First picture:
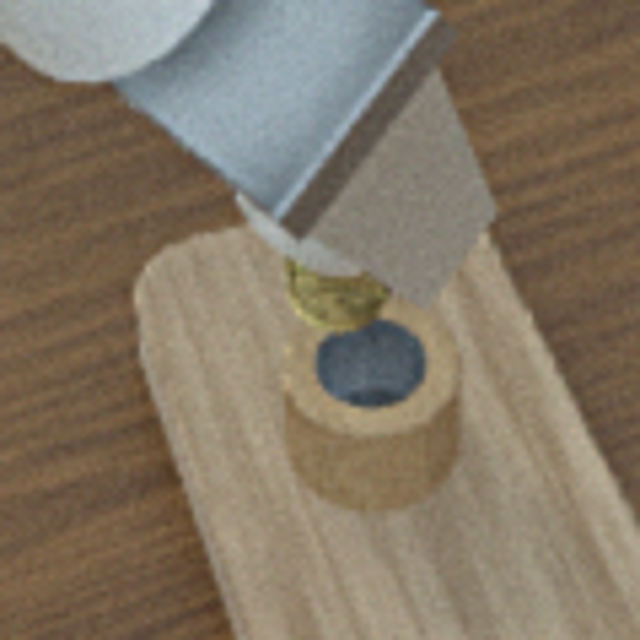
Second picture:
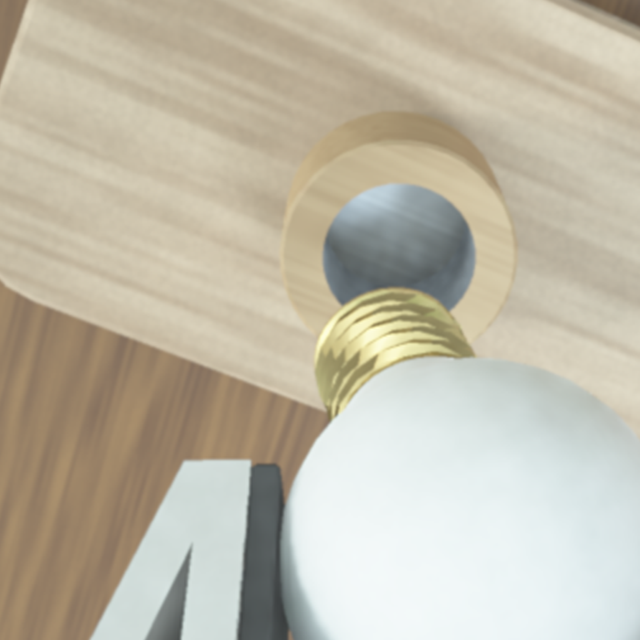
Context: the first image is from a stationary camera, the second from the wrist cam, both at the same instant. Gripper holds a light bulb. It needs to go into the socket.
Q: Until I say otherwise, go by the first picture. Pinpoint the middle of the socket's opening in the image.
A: (371, 362)

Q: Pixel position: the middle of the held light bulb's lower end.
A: (338, 286)

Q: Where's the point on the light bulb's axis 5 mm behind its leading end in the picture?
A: (338, 266)

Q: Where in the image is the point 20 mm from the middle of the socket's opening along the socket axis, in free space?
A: (368, 255)

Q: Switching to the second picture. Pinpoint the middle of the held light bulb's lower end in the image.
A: (387, 354)

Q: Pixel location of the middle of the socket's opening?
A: (399, 258)

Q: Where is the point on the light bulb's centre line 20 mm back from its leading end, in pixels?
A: (441, 474)

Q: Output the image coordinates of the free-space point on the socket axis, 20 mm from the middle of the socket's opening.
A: (407, 327)

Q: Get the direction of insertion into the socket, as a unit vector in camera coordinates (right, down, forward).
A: [-0.04, -0.33, 0.94]

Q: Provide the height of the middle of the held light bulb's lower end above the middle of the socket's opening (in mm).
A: 16.0 mm

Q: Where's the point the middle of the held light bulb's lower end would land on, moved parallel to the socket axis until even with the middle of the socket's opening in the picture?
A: (383, 296)

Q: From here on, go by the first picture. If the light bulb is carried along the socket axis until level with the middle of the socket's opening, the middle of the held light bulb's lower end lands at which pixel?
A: (341, 371)

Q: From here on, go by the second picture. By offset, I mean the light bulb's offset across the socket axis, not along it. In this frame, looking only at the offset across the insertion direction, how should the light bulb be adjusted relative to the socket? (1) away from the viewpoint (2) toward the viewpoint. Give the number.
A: 2

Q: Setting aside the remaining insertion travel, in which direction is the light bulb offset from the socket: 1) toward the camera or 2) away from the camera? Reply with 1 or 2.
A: 2

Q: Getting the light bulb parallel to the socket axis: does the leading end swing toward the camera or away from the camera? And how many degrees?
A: away, 7 degrees

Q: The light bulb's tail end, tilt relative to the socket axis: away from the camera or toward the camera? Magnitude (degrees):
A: away, 7 degrees

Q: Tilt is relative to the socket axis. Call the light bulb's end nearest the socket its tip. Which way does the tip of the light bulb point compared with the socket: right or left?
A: Left

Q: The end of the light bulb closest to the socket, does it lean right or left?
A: It leans left.

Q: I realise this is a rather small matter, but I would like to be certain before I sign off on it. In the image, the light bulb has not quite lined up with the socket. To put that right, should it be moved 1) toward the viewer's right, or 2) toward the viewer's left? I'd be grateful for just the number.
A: 1

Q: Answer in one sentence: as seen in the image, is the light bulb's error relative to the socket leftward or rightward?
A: Its error is leftward.

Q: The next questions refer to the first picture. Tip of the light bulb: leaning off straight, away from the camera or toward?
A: Away

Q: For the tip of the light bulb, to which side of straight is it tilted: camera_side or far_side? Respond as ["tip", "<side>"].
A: ["tip", "far_side"]

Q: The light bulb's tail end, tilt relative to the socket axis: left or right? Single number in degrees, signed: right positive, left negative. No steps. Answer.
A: 2
